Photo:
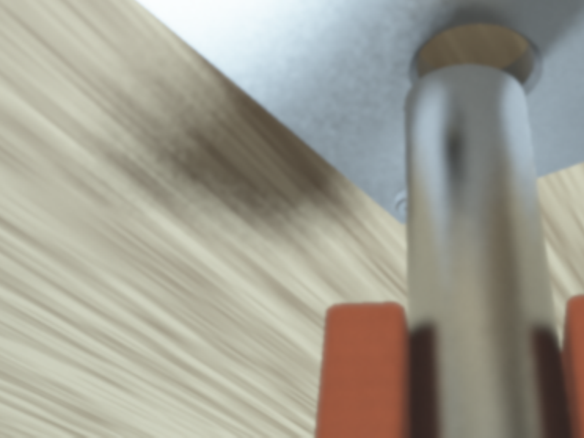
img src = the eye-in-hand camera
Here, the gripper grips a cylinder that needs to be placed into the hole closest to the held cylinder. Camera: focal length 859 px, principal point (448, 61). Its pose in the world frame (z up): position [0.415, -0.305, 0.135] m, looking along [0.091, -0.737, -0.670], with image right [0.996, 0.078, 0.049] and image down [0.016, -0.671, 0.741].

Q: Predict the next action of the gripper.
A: Move the cylinder 1.8 mm right. Then slide it straight in.
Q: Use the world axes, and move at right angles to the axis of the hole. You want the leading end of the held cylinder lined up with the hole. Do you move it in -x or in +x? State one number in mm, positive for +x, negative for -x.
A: 1.8
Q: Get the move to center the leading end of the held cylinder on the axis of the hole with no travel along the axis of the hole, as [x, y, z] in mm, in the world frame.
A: [1.8, 0.2, 0.0]
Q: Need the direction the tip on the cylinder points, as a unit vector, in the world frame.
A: [0.00, 0.00, -1.00]
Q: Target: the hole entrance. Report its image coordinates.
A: (476, 71)
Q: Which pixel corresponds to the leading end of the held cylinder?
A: (464, 105)
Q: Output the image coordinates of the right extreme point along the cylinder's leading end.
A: (524, 99)
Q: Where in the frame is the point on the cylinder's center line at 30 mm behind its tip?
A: (482, 331)
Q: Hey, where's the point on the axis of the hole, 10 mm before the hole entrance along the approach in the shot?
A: (481, 132)
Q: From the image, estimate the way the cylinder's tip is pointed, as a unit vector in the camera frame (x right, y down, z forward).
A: [-0.05, -0.74, 0.67]
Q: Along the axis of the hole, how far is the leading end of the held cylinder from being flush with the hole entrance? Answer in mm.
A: 5.5 mm
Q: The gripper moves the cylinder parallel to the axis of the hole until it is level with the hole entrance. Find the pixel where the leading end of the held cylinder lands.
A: (461, 72)
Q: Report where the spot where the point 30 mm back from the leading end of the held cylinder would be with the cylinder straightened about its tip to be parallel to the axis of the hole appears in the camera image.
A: (482, 331)
